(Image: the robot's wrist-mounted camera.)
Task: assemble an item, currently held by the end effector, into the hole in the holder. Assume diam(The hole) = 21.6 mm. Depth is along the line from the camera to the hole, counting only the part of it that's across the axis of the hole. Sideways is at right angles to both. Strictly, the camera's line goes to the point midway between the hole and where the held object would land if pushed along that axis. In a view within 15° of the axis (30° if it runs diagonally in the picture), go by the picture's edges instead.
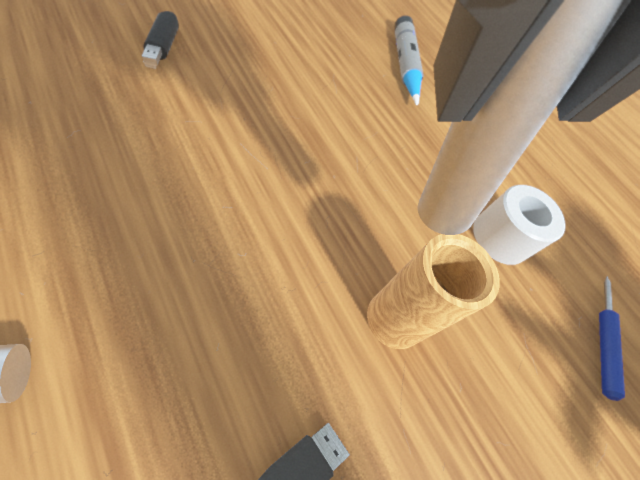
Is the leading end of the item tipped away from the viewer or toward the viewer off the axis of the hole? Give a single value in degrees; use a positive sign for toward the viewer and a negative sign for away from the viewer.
-10
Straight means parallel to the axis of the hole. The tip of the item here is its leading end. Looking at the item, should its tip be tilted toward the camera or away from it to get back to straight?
toward
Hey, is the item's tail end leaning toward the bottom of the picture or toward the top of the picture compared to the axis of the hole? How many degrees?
Up, 8°
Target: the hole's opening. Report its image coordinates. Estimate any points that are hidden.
[461, 269]
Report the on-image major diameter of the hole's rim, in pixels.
63 px
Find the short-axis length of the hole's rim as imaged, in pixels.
46 px
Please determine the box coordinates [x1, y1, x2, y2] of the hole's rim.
[433, 242, 489, 297]
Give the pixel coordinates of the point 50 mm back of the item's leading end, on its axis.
[512, 89]
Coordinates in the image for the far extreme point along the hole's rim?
[477, 253]
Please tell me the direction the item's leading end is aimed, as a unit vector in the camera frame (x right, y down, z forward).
[0.00, 0.48, 0.88]
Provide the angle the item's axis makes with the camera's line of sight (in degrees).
38°
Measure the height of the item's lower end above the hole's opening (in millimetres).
11.9 mm
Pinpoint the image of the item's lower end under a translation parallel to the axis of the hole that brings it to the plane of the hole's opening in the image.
[429, 228]
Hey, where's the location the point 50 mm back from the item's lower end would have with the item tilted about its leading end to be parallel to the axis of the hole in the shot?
[556, 91]
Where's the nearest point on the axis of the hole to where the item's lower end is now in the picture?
[481, 254]
